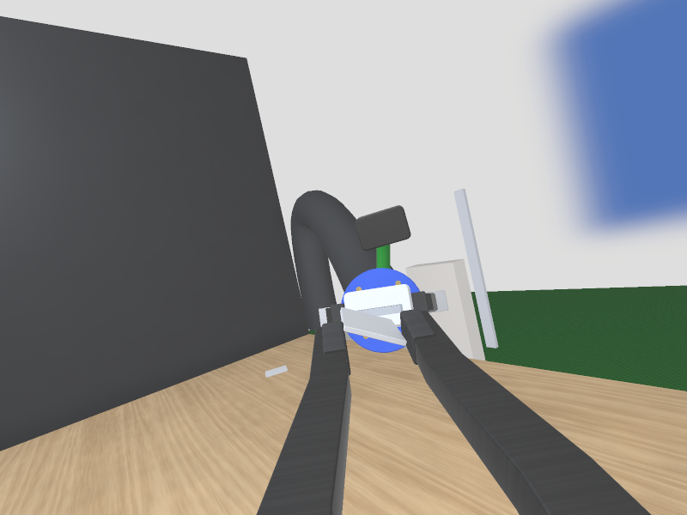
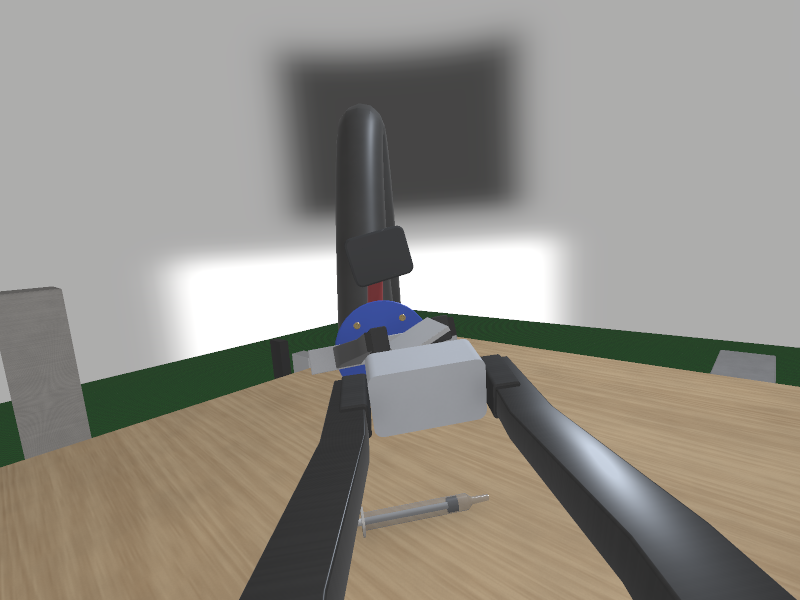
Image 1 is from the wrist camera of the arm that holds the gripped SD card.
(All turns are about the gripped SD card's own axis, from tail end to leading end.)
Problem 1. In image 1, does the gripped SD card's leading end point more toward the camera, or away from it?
away
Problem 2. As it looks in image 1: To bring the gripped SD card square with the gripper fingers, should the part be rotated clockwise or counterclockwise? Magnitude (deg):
counterclockwise, 23°
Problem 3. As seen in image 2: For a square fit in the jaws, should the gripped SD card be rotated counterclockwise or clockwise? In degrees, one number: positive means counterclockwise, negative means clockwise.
-23
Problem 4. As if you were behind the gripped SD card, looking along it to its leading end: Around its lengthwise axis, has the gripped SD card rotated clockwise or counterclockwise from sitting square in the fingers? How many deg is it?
clockwise, 23°
